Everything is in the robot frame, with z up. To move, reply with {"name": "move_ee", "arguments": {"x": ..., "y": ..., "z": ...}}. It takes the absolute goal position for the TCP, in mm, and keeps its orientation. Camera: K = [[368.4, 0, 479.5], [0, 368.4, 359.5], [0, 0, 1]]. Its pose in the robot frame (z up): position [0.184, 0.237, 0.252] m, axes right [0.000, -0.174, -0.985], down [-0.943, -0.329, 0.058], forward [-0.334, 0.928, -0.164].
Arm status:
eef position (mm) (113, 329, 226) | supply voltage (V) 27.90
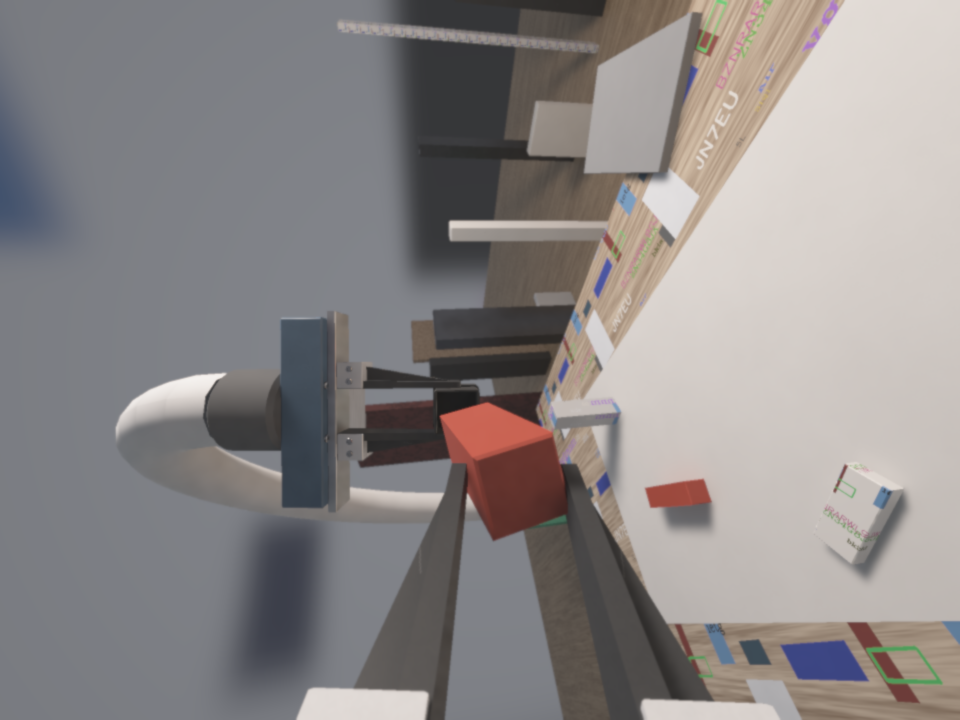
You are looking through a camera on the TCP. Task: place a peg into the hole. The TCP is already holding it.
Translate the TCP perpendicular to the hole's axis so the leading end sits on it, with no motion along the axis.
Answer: {"name": "move_ee", "arguments": {"x": 114, "y": 330, "z": 231}}
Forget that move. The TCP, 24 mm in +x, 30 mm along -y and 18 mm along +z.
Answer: {"name": "move_ee", "arguments": {"x": 137, "y": 299, "z": 244}}
